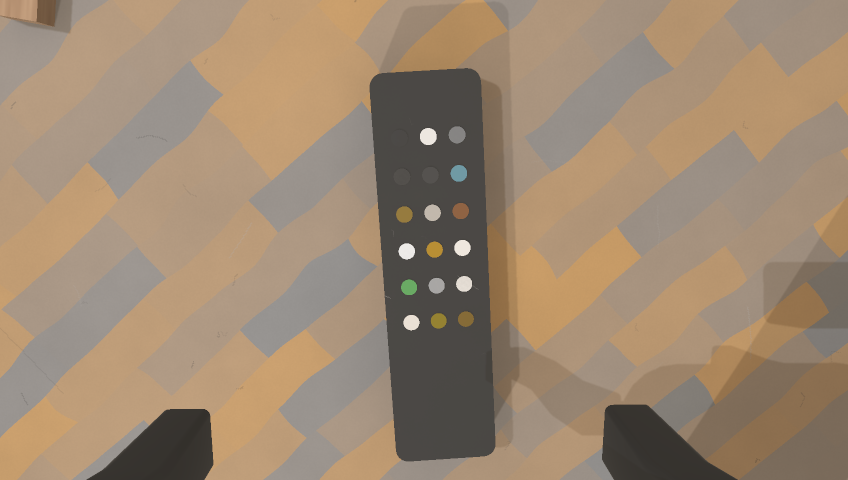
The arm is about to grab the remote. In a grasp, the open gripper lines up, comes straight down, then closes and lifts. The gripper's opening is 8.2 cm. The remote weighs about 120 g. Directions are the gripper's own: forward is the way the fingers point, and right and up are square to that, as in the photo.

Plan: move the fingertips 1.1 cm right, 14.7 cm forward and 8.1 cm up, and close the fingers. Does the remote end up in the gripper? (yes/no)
yes

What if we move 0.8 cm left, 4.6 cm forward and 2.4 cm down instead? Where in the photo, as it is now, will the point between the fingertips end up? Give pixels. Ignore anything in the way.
[381, 434]

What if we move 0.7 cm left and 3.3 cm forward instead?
[382, 374]

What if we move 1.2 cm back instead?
[409, 468]
